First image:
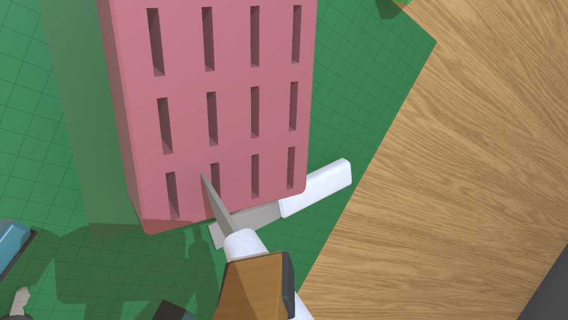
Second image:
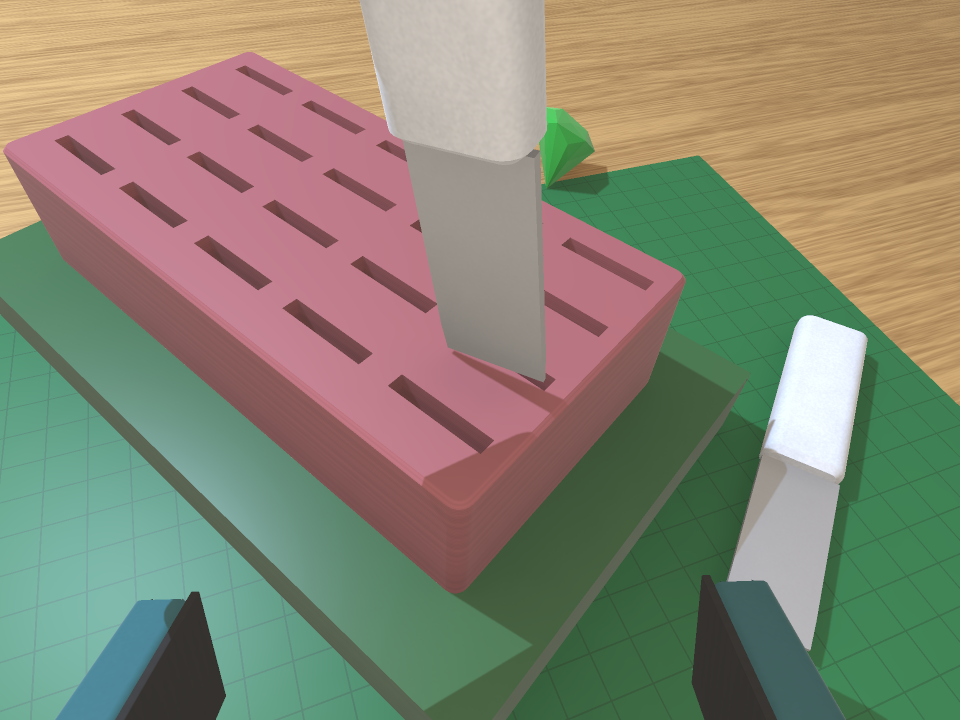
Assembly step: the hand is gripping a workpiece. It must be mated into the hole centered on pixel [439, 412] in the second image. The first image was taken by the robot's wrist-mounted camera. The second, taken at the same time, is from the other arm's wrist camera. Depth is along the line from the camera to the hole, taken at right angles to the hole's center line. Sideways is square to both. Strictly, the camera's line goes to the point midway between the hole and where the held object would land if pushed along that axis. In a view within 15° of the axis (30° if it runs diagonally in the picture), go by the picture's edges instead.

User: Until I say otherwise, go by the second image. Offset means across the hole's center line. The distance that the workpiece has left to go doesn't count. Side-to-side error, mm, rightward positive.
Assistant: 11.1 mm

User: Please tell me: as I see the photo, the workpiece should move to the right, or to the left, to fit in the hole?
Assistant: To the left

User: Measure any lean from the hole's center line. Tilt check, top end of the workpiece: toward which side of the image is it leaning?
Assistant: Left

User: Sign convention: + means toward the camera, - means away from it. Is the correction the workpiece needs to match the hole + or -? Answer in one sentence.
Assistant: The correction is +.

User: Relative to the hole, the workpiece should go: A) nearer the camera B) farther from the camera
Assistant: A

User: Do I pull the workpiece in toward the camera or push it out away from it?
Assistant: Pull it in toward the camera, 11.8 mm.

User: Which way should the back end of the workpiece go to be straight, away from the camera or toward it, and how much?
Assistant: Away from the camera, 2 degrees.

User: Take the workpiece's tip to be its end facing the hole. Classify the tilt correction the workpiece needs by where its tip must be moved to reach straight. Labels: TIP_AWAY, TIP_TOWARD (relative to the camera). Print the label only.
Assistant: TIP_TOWARD

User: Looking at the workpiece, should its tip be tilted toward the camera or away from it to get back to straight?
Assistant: toward

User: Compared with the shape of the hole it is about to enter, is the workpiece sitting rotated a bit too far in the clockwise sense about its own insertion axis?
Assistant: No

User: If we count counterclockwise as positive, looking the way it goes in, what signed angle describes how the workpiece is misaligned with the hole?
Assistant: 11°

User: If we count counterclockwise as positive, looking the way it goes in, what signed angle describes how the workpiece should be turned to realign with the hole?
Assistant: -11°
